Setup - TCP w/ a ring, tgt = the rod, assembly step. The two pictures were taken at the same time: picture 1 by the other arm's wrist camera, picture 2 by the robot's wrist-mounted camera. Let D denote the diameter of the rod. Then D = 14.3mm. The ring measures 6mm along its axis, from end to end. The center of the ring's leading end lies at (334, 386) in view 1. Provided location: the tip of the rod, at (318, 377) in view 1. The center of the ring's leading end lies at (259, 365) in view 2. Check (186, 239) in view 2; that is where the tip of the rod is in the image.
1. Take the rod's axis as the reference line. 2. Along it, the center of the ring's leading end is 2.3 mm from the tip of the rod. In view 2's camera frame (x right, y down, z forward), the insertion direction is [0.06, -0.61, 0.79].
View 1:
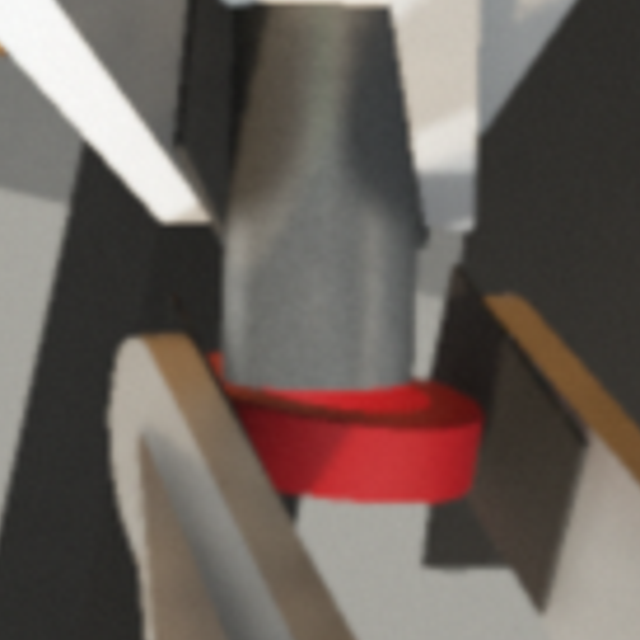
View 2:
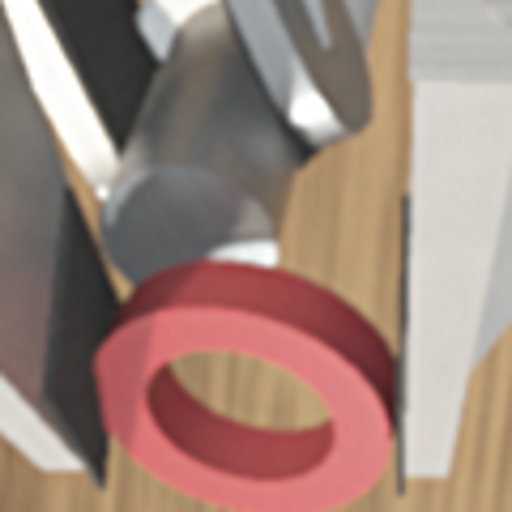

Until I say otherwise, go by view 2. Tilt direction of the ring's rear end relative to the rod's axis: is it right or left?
left
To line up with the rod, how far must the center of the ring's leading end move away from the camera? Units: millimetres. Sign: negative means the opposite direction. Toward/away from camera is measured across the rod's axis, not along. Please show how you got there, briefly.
View 2: leading end at (259, 365), rod at (186, 239)
View 1: leading end at (334, 386), rod at (318, 377)
Let g be the gap along the axis, d the offset away from view 2's camera, and s the offset to the right in view 2
s ≈ 8.5 mm
In view 2 it looks 8.0 mm out along the axis: 0.63 g + 0.78 d - 0.04 s = 8.0
In view 1 it looks 0.7 mm out along the axis: 0.99 g - 0.1 d - 0.08 s = 0.7
Solving: g = 2.3 mm, d = 8.8 mm
Answer: -8.8
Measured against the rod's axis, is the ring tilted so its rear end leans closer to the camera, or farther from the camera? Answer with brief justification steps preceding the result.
If it were straight, the ring would be seen about 42° from end-on
It's seen about 50° from end-on
Its rear end leans 50 - 42 = 8° farther from the camera, so its leading end points closer to the camera
Answer: farther
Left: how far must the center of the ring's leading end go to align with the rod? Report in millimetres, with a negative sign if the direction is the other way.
8.5
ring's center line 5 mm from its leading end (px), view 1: (324, 448)
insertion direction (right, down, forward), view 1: [0.02, -1.00, 0.08]
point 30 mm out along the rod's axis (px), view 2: (94, 511)
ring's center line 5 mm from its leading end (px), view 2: (243, 409)
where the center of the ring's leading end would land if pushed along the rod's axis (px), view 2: (264, 347)
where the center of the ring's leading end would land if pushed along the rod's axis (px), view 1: (335, 357)
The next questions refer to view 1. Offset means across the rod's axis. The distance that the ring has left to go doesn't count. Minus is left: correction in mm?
-1.3 mm
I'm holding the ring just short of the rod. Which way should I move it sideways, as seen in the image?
Left.
